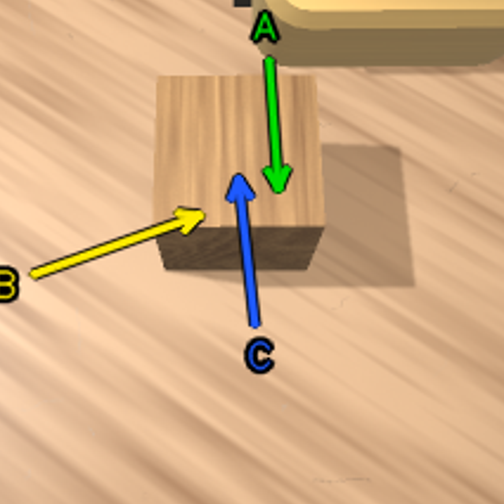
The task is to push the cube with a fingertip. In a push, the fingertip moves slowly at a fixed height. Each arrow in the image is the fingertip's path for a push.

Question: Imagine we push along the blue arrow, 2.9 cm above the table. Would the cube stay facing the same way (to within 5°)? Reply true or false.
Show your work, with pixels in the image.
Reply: The push goes from (254, 324) to (238, 178).
In the image, it goes mostly up.
The center of mass is at (236, 178). Projected to the push's height, it's at (236, 163).
The push's line passes through the center of mass.
Pushing up, through the center of mass, slides it with almost no turn.
Answer: true
